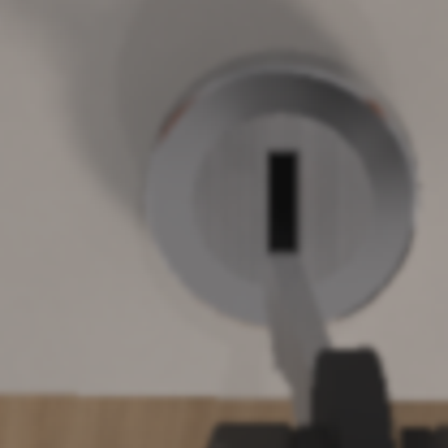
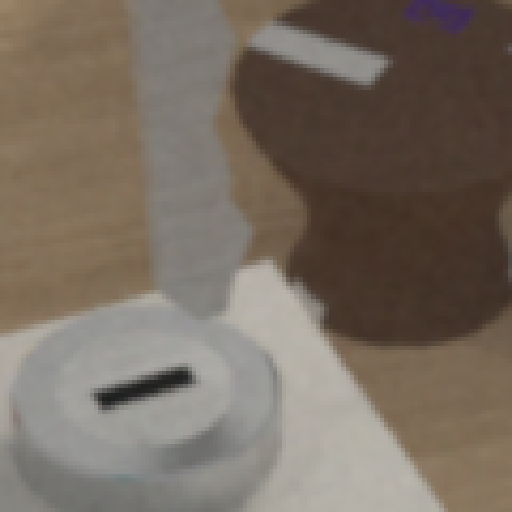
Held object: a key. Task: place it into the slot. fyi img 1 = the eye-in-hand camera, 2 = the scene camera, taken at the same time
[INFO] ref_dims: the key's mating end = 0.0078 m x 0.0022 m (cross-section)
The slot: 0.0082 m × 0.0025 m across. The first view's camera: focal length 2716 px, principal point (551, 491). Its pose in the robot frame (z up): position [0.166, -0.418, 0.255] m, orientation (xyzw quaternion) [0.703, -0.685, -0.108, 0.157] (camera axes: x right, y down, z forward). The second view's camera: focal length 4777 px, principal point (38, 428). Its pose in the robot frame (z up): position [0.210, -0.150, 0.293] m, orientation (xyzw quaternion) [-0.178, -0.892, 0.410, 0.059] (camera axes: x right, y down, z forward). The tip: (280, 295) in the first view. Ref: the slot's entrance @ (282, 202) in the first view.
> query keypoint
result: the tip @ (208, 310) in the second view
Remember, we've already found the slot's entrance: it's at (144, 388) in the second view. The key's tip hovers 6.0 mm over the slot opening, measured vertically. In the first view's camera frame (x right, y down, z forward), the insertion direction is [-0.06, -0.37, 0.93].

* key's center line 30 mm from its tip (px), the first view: (326, 432)
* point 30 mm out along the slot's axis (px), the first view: (270, 325)
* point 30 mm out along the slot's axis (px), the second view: (133, 78)
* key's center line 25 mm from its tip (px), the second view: (183, 27)
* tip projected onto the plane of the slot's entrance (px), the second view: (209, 369)
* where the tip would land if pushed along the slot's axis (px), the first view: (282, 271)
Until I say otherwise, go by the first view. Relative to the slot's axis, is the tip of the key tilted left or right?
left
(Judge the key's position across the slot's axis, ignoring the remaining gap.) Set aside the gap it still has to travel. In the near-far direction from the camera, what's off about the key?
It's too far from the camera.
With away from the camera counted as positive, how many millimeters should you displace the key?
-5.5 mm
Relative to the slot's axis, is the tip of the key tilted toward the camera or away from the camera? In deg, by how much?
away, 1°
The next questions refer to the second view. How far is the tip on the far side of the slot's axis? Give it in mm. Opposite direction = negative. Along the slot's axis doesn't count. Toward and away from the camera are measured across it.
2.0
